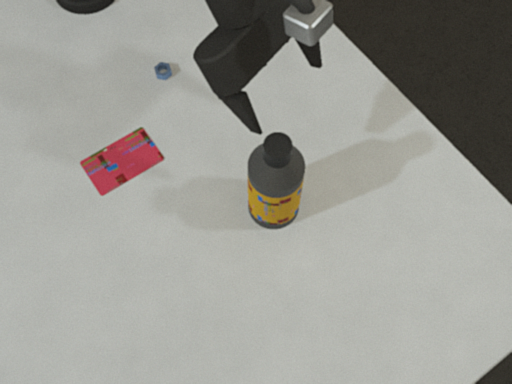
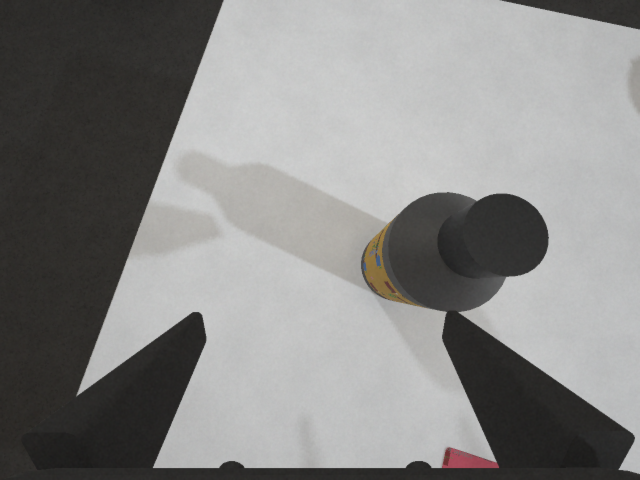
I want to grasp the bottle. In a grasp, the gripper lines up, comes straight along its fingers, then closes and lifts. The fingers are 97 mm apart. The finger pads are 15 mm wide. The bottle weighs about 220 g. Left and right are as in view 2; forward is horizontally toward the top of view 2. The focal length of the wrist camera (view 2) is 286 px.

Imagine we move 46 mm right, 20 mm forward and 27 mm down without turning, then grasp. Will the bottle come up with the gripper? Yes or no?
Yes
